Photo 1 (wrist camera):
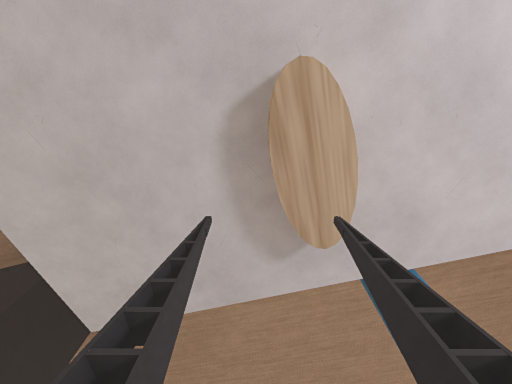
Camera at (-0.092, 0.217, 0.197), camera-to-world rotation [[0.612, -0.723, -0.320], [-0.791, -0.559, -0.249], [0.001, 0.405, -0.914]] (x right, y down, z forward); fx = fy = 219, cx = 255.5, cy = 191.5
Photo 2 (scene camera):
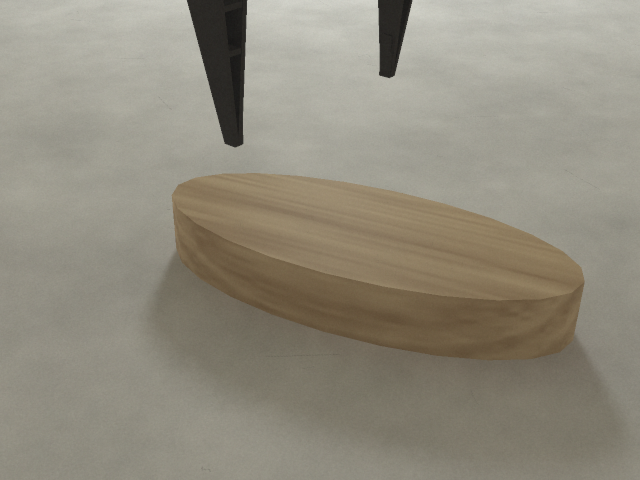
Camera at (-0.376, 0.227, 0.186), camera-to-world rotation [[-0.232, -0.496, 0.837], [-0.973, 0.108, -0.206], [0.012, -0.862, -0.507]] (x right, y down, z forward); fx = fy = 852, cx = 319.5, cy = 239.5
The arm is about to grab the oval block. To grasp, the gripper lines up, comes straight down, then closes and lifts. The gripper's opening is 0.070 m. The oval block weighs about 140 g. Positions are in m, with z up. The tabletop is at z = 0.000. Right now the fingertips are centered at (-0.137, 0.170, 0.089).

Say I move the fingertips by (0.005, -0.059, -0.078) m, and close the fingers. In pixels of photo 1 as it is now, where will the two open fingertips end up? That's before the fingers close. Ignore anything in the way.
(281, 205) and (353, 205)

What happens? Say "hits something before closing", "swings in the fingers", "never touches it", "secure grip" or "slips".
secure grip
